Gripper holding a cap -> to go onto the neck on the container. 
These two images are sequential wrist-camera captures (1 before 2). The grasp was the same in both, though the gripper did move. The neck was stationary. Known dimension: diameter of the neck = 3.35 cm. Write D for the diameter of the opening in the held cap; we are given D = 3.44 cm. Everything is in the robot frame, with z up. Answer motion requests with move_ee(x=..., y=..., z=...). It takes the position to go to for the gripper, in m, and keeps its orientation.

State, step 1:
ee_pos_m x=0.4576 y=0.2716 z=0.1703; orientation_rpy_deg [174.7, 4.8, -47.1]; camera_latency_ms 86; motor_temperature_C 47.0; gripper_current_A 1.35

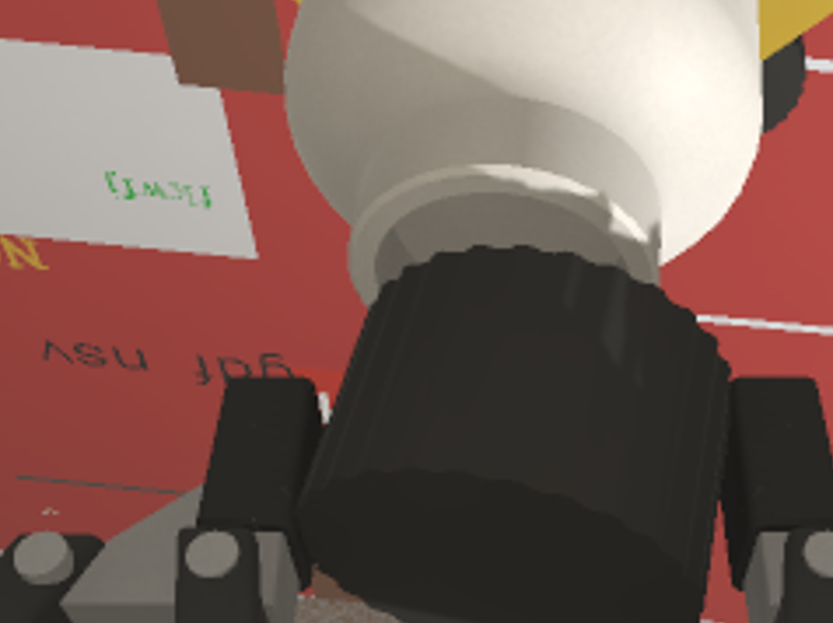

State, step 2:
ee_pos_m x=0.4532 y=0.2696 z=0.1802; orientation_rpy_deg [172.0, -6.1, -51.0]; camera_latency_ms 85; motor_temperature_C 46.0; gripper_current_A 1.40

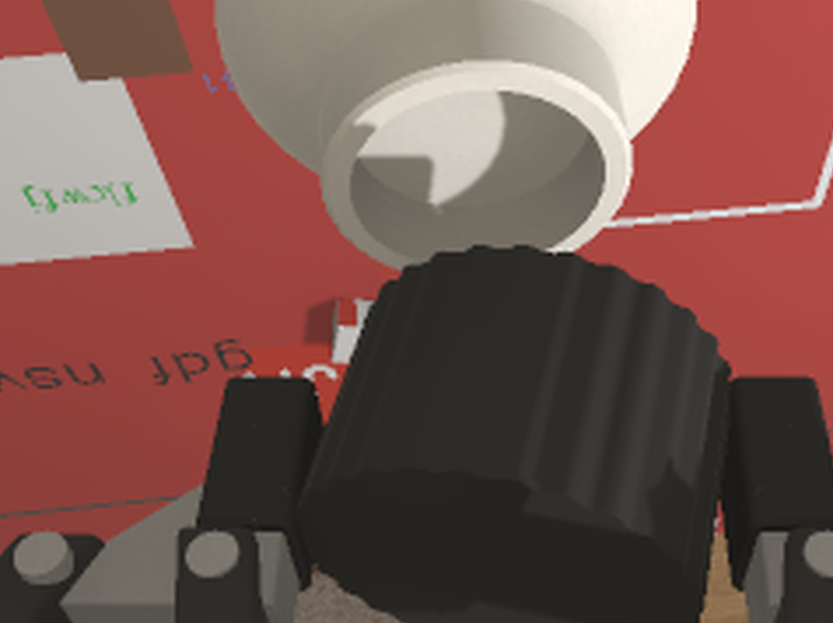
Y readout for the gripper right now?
0.2696 m

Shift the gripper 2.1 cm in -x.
move_ee(x=0.4322, y=0.2696, z=0.1802)
